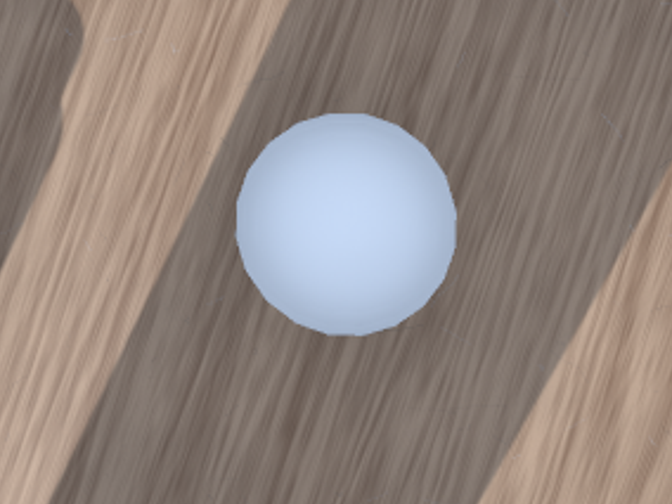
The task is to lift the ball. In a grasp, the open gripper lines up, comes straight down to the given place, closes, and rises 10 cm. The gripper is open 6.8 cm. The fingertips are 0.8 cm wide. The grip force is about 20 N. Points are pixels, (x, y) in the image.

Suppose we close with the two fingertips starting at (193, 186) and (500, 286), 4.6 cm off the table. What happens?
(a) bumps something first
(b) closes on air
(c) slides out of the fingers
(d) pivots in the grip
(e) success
c
